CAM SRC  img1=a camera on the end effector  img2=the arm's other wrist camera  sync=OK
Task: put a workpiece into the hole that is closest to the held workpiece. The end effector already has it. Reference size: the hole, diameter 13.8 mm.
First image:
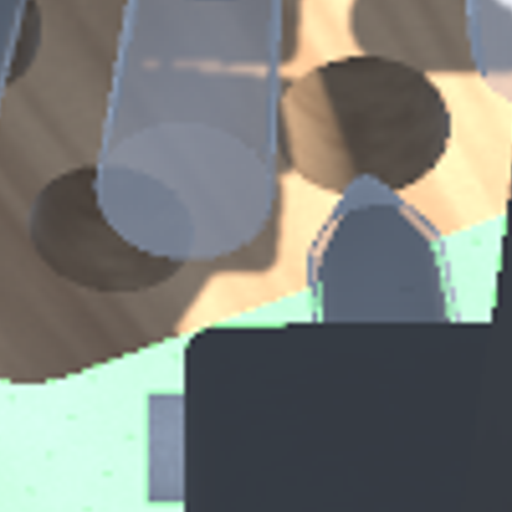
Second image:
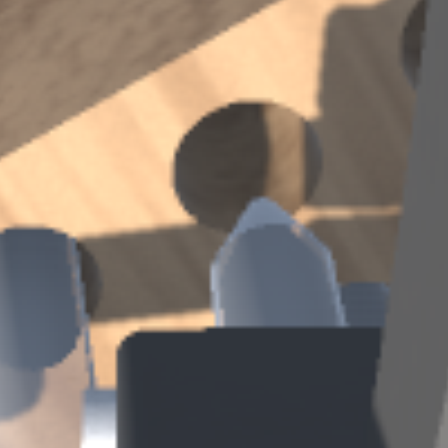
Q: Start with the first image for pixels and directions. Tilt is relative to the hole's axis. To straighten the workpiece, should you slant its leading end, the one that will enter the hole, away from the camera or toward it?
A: toward
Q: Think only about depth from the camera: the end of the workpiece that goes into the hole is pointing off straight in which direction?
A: Away from the camera
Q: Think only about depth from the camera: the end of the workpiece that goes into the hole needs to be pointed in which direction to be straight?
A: Toward the camera
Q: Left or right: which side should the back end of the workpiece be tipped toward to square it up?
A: Left
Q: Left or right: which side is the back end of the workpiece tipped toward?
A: Right
